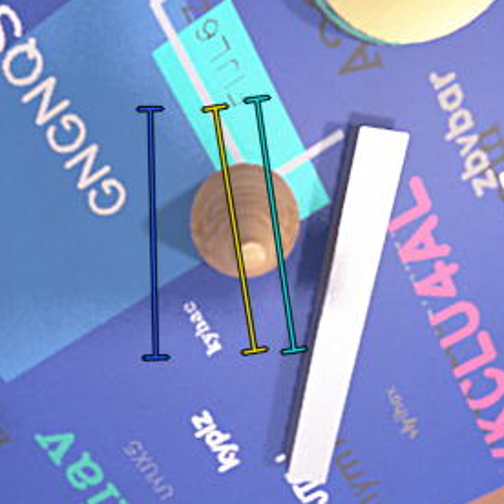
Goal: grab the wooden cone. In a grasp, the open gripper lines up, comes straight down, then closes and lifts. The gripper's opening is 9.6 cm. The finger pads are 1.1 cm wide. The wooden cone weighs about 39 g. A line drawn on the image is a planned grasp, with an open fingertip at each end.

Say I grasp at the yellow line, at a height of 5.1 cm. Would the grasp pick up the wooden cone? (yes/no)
yes
